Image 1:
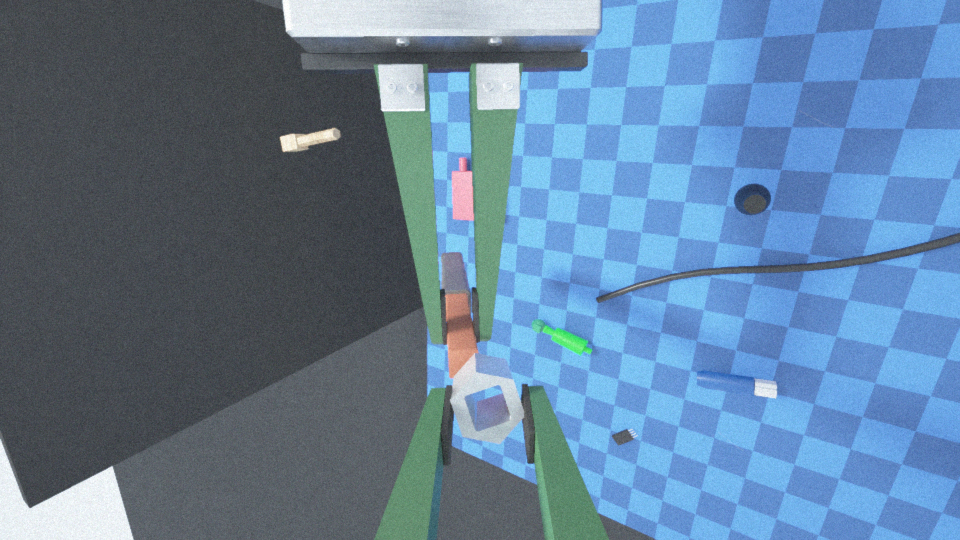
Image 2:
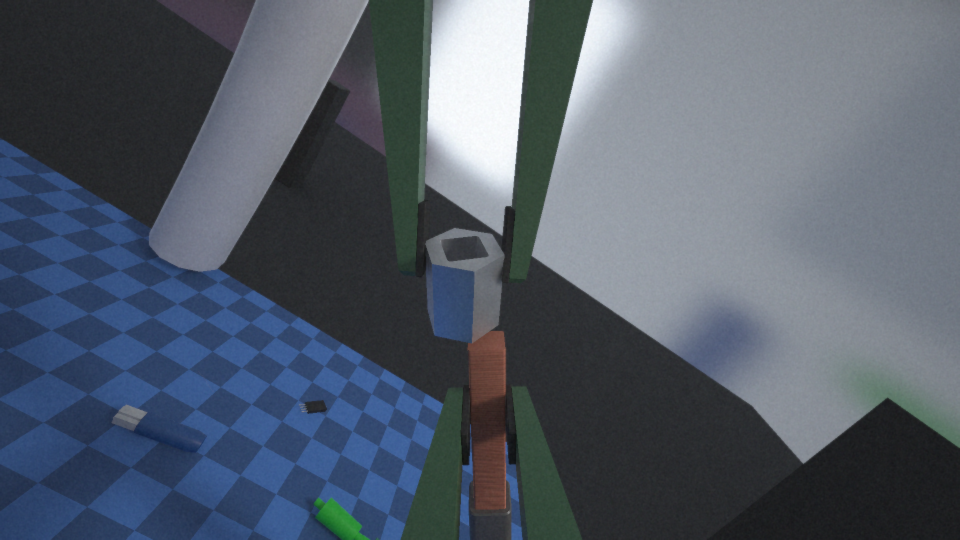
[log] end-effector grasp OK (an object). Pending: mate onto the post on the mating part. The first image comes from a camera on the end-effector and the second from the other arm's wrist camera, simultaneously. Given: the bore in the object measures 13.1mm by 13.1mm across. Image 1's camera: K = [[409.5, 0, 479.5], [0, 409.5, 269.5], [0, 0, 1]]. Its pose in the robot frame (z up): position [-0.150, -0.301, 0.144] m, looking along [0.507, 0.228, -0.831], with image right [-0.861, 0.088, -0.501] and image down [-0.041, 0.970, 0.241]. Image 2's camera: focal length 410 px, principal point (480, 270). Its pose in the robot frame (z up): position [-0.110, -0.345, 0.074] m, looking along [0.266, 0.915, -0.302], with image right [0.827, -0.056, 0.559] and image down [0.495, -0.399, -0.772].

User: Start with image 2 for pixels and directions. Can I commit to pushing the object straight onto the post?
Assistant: Not yet. Swing the object's tail end 3° to the left and 15° away from the viewer, pivoting on its leading end. Turn it 16° clockwise, as seen from its tail end. Move the object 8.1 mm to the right and 6.1 mm toward the viewer. Then guide it straight on.
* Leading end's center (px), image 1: (485, 382)
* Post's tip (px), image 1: (463, 364)
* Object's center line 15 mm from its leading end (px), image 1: (486, 394)
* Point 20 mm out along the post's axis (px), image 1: (466, 390)
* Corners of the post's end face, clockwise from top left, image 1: (447, 351), (478, 349), (479, 376), (449, 378)
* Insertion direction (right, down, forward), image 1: [-0.09, -0.27, 0.96]
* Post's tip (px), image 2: (486, 340)
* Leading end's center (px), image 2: (462, 318)
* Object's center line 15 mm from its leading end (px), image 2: (463, 284)
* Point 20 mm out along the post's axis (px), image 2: (485, 287)
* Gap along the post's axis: 5.7 mm
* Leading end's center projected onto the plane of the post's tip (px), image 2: (463, 332)
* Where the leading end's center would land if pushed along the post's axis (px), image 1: (483, 375)
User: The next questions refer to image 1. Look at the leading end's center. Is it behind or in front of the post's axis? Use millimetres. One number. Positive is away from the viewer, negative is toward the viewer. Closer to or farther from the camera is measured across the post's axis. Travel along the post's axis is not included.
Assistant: 6.7
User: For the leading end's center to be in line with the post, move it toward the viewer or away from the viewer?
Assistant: Toward
